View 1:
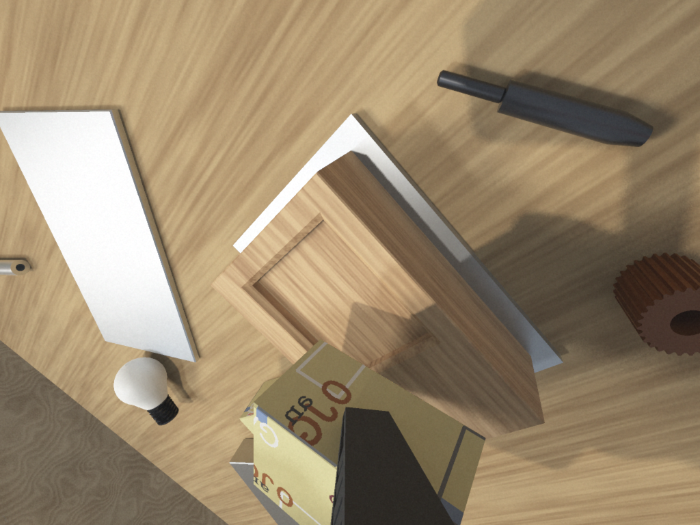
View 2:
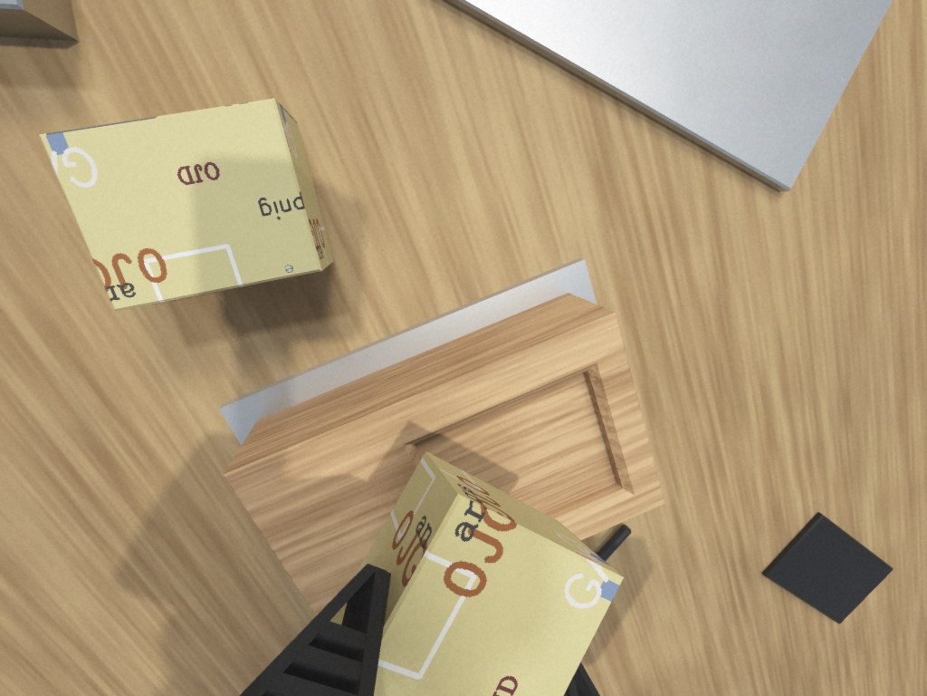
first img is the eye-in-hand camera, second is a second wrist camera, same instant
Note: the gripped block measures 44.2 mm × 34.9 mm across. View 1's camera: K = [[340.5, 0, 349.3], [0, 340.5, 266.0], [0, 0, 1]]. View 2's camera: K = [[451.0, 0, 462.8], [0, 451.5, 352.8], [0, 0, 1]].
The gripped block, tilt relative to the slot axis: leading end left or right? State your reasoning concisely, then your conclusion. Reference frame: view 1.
Leading end at [381, 423]
20 mm back along its center line: [340, 490]
If it were straight, that would be at [360, 501]
The difference has a component of 22.9 px left
At about 4.63 px/mm, that's 22.9 / 4.63 = 4.9 mm
Its tail end leans asin(4.9 / 20) = 14° that way, so its leading end points right
Final answer: Right

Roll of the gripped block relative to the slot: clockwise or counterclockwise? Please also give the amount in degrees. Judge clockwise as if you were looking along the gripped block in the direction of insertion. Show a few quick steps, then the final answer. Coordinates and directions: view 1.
Across its leading end, its midline runs from [316, 381] to [457, 474]
Matched to the slot, that would run from [333, 359] to [428, 488]
So it's rolled about 35° counterclockwise
Final answer: 35° counterclockwise

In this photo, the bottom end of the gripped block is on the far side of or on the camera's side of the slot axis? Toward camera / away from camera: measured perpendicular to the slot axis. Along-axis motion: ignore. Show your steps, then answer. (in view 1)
View 1: leading end at [381, 423], slot at [334, 313]
View 2: leading end at [442, 580], slot at [526, 471]
Let g be the gap along the axis, d the offset away from view 1's camera, and s the offset to the right in view 1
s ≈ 23.9 mm
In view 1 it looks 19.2 mm out along the axis: 0.67 g + 0.74 d - 0.13 s = 19.2
In view 2 it looks 10.7 mm out along the axis: 0.58 g - 0.75 d + 0.31 s = 10.7
Solving: g = 20.6 mm, d = 11.5 mm
Final answer: Far side

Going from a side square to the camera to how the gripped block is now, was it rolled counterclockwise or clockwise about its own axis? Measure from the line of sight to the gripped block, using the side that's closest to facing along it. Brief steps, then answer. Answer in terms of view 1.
Across its leading end, its midline runs from [316, 381] to [457, 474]
Square to the camera, that would run from [318, 375] to [453, 479]
So it's rolled about 7° counterclockwise
Final answer: Counterclockwise
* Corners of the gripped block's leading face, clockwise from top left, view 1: [323, 340], [483, 436], [437, 505], [311, 415]
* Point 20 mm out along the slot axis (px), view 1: [308, 358]
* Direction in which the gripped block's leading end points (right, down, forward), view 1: [0.53, -0.40, 0.75]
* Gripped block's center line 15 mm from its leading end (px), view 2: [462, 626]
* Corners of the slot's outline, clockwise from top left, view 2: [413, 448], [591, 373], [626, 492], [467, 562]
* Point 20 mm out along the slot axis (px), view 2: [554, 522]
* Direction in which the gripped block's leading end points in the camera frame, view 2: [-0.28, -0.06, 0.96]
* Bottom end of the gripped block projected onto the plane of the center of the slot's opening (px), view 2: [432, 518]
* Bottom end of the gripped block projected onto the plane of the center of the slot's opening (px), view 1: [395, 368]
